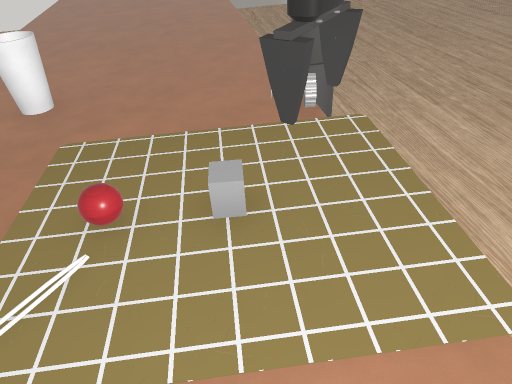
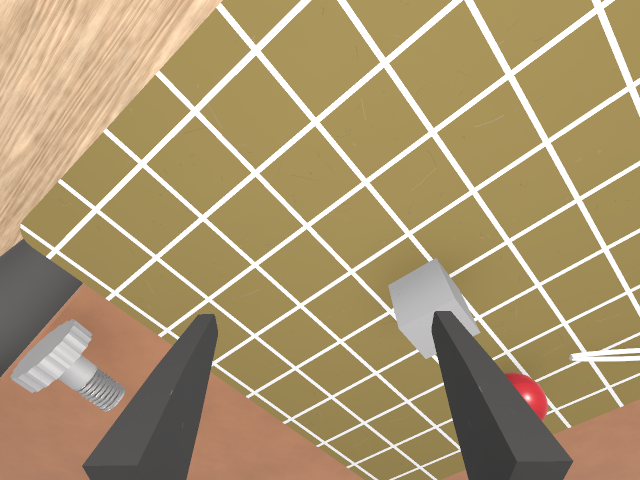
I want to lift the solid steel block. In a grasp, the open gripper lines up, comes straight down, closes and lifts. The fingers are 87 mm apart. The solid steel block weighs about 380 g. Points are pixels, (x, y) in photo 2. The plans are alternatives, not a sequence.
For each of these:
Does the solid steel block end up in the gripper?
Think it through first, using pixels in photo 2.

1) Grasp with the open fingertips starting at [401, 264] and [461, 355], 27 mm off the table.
Way in: clear.
The fingers overlap it by 14 mm from their tips.
Width at the pads: 32 mm
Once gripped, the pads press on it head-on.
Weight: about 380 g
Center of mass: [431, 307], 1 mm horizontally from the middle of where it's gripped
The pads can hold that.
Answer: Yes.

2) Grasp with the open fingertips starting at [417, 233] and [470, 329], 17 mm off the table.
Way in: clear.
The fingers overlap it by 25 mm from their tips.
Width at the pads: 33 mm
Once gripped, the pads press on it about 5° from head-on.
Weight: about 380 g
Center of mass: [431, 307], 16 mm horizontally from the middle of where it's gripped
The pads can hold that.
Answer: Yes.

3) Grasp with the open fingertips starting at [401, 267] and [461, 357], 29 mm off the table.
Way in: clear.
The fingers overlap it by 13 mm from their tips.
Width at the pads: 33 mm
Once gripped, the pads press on it head-on.
Weight: about 380 g
Center of mass: [431, 307], 1 mm horizontally from the middle of where it's gripped
The pads can hold that.
Answer: Yes.
